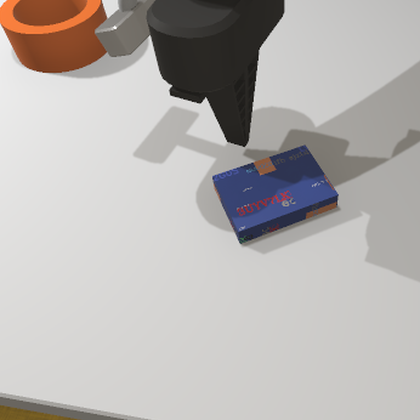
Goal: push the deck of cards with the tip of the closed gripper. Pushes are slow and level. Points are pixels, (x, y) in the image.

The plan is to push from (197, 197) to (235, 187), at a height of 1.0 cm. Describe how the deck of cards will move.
It slides, and turns clockwise by about 10° (seen from above).
